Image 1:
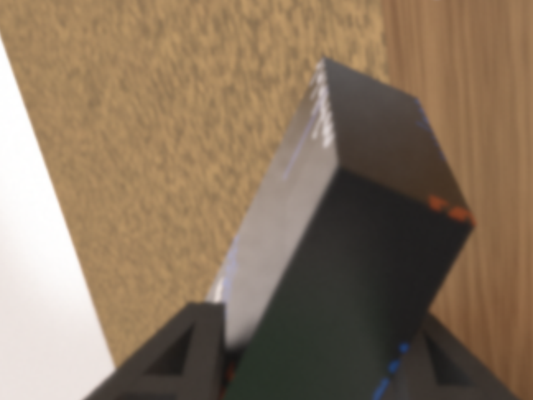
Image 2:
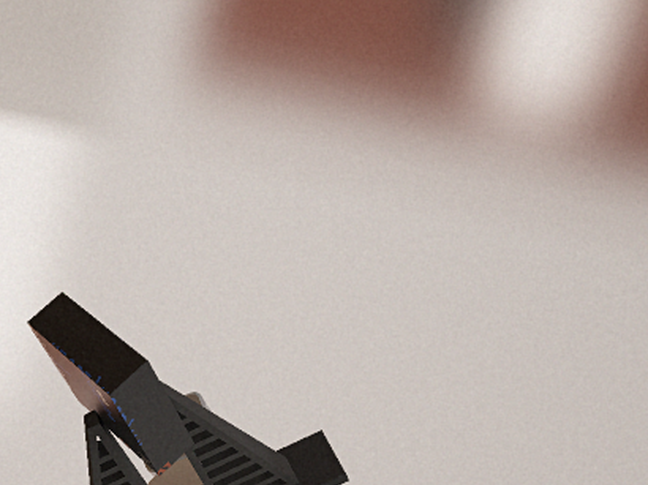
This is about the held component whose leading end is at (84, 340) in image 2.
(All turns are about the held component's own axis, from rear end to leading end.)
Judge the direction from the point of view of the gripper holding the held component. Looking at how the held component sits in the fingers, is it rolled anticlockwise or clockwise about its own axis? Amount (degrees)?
Clockwise, 23°
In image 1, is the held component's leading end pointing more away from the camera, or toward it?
Away
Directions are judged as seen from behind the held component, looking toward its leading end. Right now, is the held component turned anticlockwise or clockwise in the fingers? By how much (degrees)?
Clockwise, 23°
